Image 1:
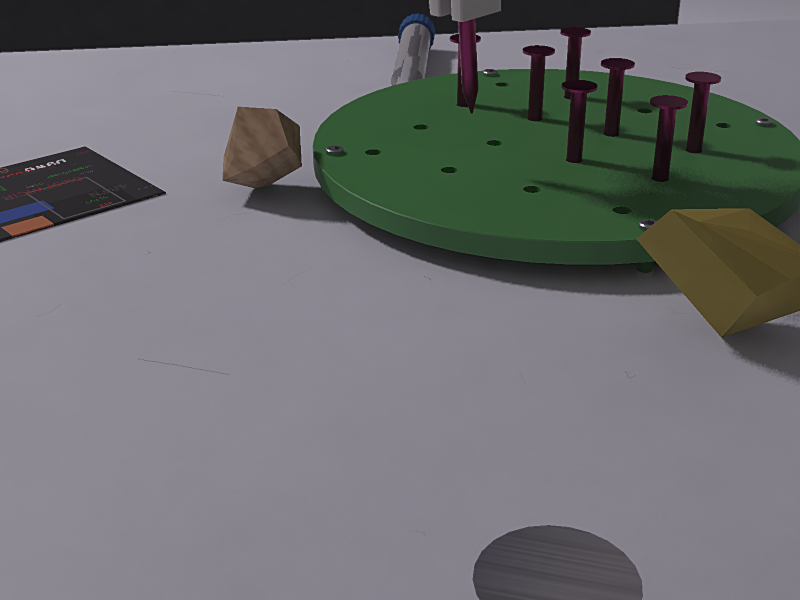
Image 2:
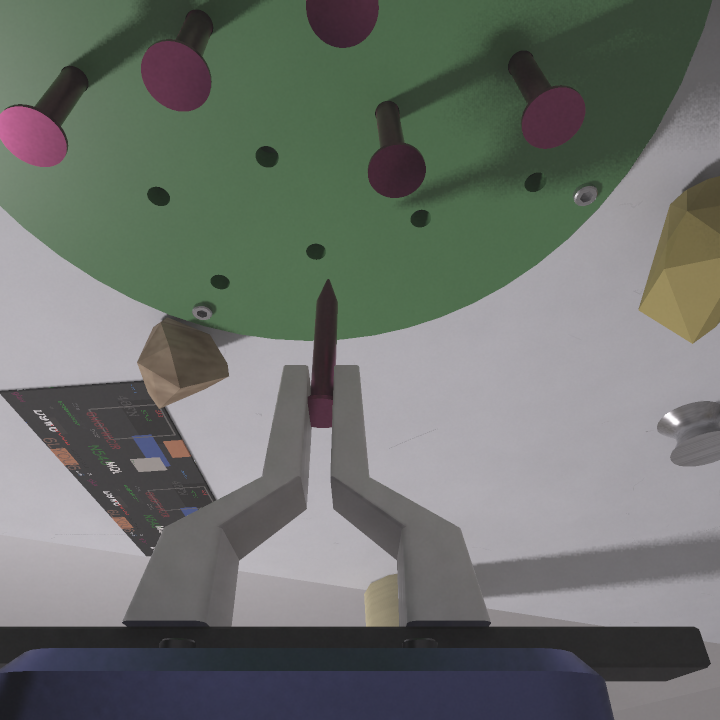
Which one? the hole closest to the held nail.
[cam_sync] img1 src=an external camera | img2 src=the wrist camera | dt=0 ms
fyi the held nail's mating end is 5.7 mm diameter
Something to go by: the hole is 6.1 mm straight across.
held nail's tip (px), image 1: [471, 113]
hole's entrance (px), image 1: [449, 170]
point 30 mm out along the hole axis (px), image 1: [450, 88]
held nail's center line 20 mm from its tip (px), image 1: [468, 56]
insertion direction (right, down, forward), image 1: [0.00, 0.88, 0.47]
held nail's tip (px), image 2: [328, 280]
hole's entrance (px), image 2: [316, 251]
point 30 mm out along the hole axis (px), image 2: [314, 321]
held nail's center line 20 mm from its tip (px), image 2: [325, 336]
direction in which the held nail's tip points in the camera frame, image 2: [0.00, -0.79, 0.61]
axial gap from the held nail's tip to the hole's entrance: 20.8 mm
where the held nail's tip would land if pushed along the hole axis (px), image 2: [328, 234]
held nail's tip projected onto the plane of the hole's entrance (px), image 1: [470, 169]
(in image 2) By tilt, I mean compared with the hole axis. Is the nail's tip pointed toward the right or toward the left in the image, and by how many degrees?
Toward the right, 2°
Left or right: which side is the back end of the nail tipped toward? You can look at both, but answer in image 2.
Left
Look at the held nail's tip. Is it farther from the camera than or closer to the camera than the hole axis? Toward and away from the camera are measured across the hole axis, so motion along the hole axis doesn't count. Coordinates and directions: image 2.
closer
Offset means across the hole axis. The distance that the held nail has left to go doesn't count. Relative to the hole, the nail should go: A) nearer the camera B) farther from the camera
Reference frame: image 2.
B
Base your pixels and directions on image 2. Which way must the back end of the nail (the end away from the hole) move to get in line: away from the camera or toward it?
Toward it
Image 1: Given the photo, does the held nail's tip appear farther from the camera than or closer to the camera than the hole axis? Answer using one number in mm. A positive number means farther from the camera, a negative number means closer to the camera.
+1.1
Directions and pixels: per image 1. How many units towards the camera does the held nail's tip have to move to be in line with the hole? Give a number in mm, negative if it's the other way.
+1.1
